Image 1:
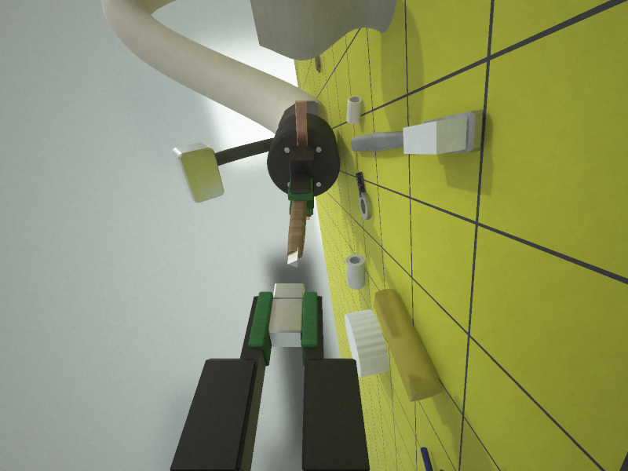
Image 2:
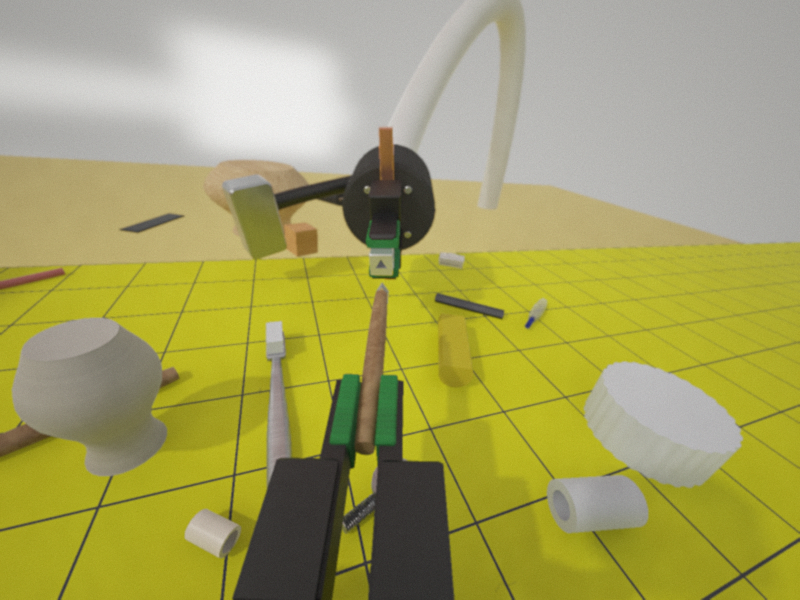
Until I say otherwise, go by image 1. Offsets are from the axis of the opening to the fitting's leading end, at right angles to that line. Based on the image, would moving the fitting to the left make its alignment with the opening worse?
No
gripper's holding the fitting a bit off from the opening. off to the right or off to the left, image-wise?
to the right
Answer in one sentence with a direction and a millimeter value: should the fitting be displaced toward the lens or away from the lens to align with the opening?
It should be displaced 1.9 mm toward the lens.
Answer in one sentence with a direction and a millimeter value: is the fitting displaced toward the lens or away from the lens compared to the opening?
It is displaced 1.9 mm away from the lens.
